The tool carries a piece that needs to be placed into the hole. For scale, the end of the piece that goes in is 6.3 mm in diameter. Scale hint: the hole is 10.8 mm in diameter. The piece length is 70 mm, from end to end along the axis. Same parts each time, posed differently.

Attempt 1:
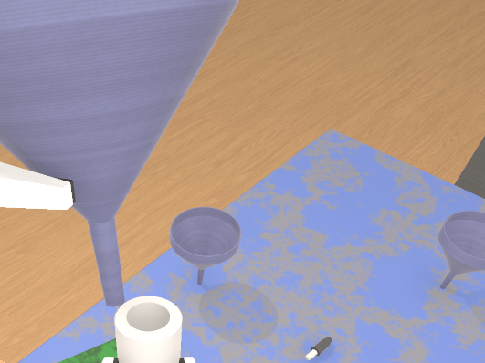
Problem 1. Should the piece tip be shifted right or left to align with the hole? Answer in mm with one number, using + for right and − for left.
8.1
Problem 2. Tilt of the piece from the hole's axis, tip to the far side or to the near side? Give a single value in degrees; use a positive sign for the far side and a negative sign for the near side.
-11
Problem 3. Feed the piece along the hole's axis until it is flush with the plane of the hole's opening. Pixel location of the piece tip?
(115, 303)
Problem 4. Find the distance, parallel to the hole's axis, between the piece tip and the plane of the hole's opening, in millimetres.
0.7 mm

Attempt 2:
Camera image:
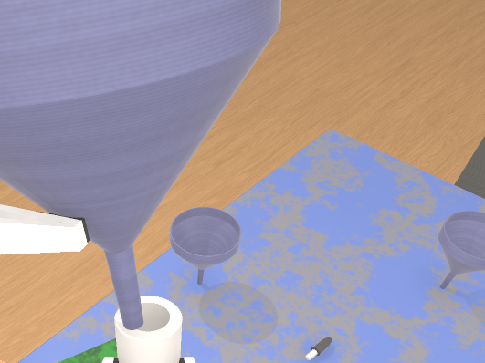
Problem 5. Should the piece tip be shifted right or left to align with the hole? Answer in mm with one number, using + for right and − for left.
3.7
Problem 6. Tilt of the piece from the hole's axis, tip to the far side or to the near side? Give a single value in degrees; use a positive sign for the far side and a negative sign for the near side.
-2
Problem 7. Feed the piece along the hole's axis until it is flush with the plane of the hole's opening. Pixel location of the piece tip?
(133, 324)
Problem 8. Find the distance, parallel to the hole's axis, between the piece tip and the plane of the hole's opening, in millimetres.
0.5 mm

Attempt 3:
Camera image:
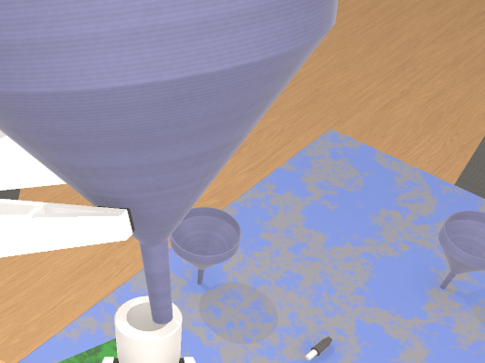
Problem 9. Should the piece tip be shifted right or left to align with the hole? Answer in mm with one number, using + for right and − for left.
-3.5
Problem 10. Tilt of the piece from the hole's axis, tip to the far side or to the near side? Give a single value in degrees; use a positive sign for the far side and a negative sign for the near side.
-2
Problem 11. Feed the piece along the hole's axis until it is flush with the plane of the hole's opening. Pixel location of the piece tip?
(162, 320)
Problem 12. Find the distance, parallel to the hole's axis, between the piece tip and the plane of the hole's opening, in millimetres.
1.0 mm

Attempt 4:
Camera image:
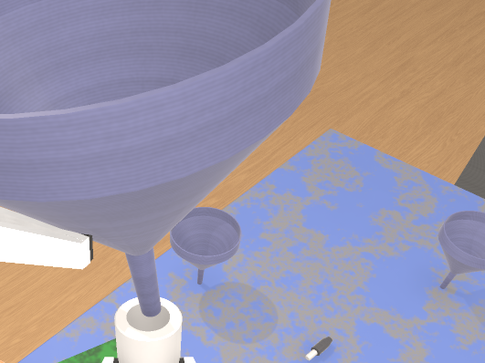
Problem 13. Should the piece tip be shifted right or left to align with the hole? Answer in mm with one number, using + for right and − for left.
-0.8
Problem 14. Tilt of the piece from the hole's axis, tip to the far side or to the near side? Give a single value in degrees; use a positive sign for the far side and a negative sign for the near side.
11
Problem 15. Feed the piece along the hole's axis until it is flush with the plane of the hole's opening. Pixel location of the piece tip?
(151, 311)
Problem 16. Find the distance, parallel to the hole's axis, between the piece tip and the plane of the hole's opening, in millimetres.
0.7 mm

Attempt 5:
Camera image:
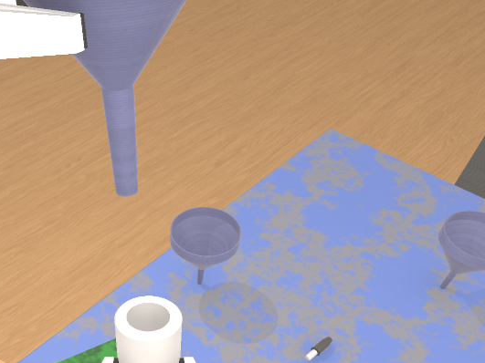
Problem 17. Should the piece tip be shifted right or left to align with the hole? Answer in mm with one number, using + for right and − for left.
4.0
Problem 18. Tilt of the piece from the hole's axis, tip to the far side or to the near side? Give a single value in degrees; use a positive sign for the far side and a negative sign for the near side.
2
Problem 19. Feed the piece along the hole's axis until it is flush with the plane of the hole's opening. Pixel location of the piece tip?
(131, 290)
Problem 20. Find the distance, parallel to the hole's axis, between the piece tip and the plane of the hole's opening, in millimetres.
28.5 mm

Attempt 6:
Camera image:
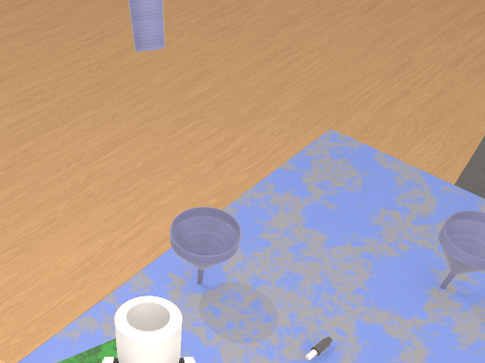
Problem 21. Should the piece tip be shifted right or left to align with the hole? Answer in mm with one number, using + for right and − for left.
-1.0
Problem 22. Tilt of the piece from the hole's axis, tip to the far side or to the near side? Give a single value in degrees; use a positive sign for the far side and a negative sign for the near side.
-8
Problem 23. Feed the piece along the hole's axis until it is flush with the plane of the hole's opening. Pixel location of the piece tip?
(152, 311)
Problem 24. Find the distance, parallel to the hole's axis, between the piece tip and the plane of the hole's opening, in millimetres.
58.2 mm

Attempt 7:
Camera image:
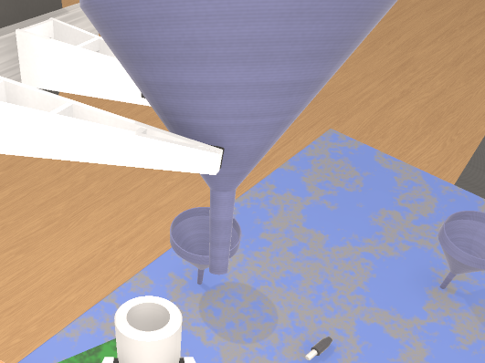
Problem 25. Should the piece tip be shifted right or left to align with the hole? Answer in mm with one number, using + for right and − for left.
-17.5
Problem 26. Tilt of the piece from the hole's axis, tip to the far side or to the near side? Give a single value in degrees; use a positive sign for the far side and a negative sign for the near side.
-12
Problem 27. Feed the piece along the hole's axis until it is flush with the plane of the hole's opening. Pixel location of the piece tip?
(217, 275)
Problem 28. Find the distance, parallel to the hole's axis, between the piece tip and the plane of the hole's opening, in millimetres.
1.6 mm

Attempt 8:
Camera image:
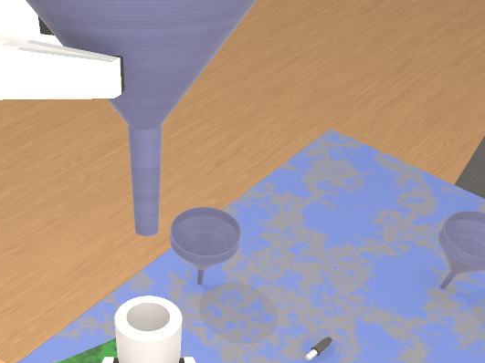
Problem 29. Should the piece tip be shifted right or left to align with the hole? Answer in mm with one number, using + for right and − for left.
0.0
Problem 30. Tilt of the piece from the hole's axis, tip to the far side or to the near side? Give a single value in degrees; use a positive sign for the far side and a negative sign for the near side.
0
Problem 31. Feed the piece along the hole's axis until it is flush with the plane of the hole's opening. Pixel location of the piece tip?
(148, 316)
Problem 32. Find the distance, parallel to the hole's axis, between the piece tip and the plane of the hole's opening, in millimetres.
24.6 mm
